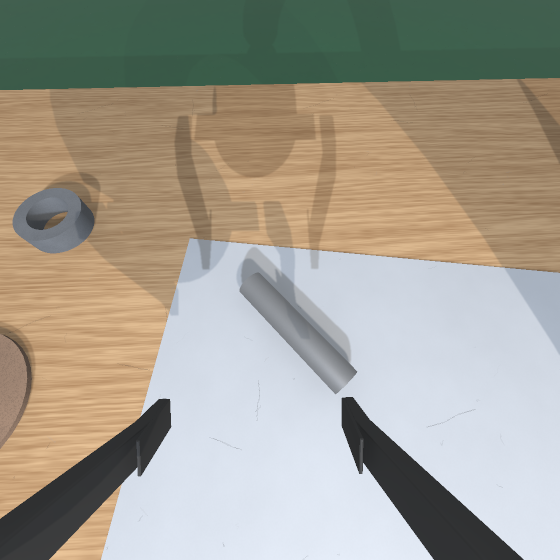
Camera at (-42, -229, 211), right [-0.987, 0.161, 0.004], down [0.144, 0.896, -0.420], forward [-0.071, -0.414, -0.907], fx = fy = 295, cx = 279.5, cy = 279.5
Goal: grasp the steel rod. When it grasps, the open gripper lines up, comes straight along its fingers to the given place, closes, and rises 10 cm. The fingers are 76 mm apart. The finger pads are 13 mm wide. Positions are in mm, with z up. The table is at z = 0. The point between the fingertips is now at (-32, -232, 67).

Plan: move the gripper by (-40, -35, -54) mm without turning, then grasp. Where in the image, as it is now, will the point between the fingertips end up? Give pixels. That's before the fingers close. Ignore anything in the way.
(314, 345)

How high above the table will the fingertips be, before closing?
13 mm

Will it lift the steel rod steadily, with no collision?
No.
